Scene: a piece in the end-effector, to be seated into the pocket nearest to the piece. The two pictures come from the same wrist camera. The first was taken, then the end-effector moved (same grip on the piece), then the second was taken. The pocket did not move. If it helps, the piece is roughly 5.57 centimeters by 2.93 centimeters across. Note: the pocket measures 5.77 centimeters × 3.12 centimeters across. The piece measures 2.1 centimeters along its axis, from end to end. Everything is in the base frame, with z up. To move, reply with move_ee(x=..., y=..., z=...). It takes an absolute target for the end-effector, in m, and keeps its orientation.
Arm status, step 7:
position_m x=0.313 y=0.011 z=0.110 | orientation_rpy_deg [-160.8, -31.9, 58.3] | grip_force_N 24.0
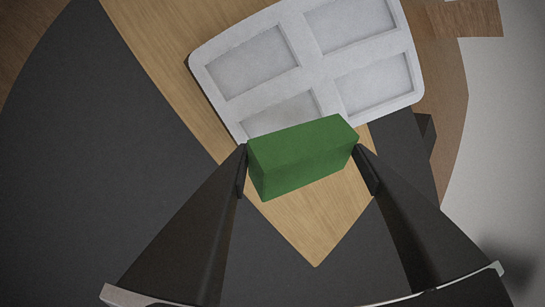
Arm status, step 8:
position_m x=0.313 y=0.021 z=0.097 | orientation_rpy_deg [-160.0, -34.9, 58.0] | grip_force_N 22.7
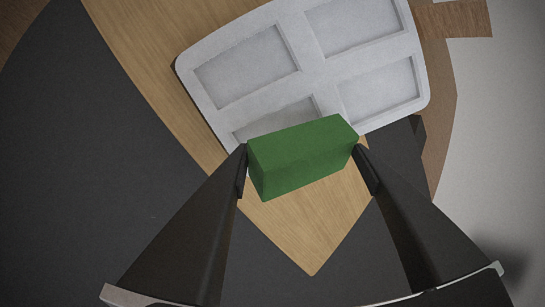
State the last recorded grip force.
22.7 N
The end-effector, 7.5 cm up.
move_ee(x=0.313, y=0.021, z=0.172)
